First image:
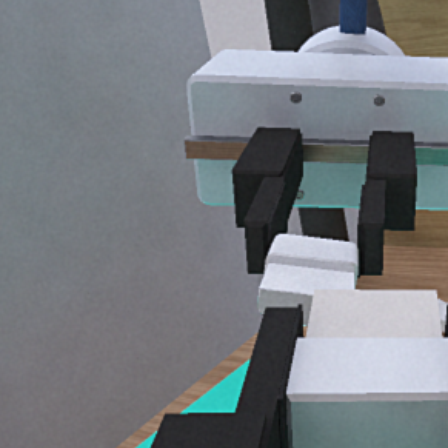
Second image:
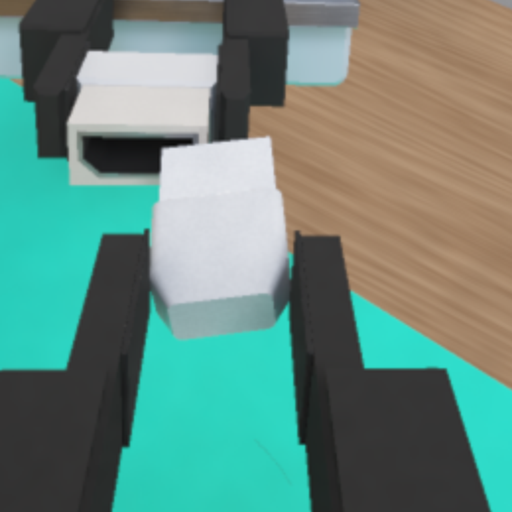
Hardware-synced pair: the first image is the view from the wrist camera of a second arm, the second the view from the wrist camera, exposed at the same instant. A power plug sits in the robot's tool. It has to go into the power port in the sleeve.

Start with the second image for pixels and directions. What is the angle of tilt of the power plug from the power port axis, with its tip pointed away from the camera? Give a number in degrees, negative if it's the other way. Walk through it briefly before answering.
If it were straight, the power plug would be seen about 32° from end-on
It's seen about 44° from end-on
Its back end leans 44 - 32 = 12° away from the camera, so its tip points toward the camera
=> -12
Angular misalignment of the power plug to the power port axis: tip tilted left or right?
Left
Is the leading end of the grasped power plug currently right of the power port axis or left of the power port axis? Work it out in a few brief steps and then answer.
Tip at [218, 156], power port at [138, 155]
Gap along the axis ≈ 1.1 mm
Pushed straight in, it lands at [218, 153]
Its miss has a component of 79.8 px right
Scale that way ≈ 4.62 px/mm
Offset = 79.8 / 4.62 = 17.3 mm
=> Right
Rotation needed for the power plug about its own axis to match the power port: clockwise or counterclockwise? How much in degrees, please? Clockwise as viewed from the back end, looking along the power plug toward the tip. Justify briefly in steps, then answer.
Across its tip, its midline runs from [165, 162] to [271, 150]
Matched to the power port, that would run from [165, 157] to [271, 156]
So it's rolled about 8° counterclockwise
=> Clockwise, 8°
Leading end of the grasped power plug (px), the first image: [304, 310]
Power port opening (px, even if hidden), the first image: [375, 315]
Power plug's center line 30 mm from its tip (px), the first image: [313, 264]
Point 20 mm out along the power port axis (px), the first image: [376, 268]
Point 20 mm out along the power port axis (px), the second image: [126, 211]
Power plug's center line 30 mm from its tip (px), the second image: [221, 272]
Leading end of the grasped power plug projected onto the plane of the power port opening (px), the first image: [304, 313]
